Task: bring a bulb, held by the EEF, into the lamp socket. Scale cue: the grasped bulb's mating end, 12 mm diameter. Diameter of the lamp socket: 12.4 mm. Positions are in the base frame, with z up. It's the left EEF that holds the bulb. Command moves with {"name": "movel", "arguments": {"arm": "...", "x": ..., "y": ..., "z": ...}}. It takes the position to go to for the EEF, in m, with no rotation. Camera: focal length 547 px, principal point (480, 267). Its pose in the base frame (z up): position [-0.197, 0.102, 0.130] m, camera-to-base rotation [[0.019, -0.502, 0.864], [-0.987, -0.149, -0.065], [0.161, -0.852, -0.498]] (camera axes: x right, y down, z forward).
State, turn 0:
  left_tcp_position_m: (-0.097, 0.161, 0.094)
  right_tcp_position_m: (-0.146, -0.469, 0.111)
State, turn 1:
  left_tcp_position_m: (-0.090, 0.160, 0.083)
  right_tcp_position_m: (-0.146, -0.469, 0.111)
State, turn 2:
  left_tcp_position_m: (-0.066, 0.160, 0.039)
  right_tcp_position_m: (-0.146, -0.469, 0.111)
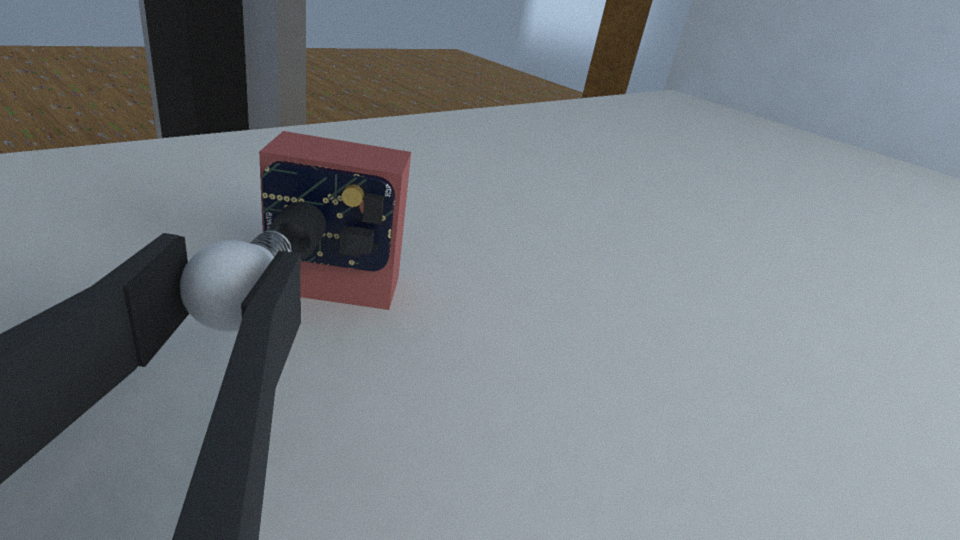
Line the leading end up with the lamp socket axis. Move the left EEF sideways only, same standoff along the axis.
{"name": "movel", "arguments": {"arm": "left", "x": -0.066, "y": 0.157, "z": 0.038}}
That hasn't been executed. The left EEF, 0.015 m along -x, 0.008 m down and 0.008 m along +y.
{"name": "movel", "arguments": {"arm": "left", "x": -0.081, "y": 0.168, "z": 0.031}}
